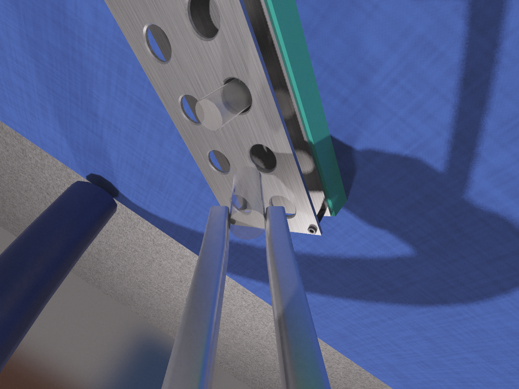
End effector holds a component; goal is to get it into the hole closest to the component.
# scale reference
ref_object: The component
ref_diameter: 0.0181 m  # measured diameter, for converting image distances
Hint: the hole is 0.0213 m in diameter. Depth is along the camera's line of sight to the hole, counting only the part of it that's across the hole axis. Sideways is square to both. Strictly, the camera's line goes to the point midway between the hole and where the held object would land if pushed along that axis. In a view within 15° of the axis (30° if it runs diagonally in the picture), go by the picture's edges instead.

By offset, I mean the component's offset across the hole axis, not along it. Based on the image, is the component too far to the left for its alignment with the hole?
No

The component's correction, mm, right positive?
-2.2 mm

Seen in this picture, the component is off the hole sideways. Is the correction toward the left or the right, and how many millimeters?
Toward the left, 2.2 mm

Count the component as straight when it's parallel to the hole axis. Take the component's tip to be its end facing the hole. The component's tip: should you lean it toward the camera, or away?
toward

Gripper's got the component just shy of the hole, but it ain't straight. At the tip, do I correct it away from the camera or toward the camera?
Toward

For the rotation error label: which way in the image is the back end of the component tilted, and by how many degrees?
Right, 17.8°

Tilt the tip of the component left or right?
Right

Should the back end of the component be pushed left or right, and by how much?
Left, 17.8°
